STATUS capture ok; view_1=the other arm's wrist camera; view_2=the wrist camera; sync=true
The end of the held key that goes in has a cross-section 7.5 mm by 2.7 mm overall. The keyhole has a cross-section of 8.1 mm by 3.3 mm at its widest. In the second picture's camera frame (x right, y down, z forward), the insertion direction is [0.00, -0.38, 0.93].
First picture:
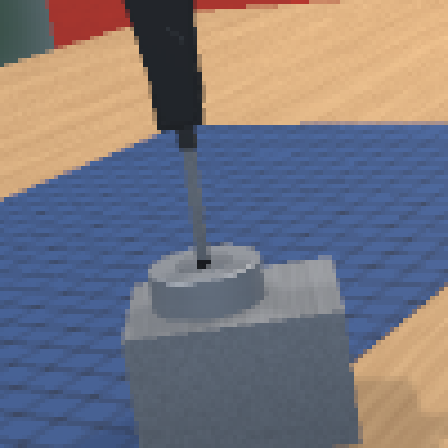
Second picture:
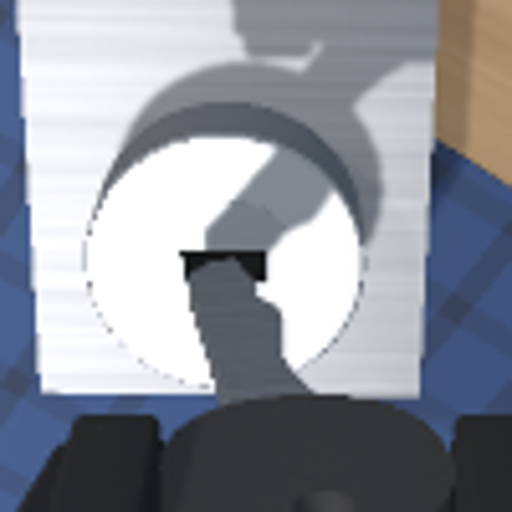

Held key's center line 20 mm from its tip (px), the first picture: [192, 176]
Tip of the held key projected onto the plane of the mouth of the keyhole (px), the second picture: [225, 267]
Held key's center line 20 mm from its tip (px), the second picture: [262, 371]
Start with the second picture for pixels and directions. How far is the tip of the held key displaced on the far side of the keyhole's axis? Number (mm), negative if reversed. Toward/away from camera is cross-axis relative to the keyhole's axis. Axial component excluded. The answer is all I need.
0.1
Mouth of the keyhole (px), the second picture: [224, 266]
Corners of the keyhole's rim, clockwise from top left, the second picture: [180, 249], [269, 250], [269, 283], [180, 282]
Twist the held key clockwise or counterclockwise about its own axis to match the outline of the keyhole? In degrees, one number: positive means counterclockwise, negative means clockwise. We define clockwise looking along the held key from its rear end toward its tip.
-1
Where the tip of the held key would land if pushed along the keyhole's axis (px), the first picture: [203, 262]
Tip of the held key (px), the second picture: [224, 273]
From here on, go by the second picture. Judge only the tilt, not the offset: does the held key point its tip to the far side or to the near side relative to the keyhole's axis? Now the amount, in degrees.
4 degrees to the far side
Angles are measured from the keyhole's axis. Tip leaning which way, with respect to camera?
Away from the camera.
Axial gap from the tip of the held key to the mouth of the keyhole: 1.4 mm
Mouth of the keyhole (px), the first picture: [203, 262]
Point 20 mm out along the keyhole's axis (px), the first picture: [190, 177]
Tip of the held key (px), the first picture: [202, 257]
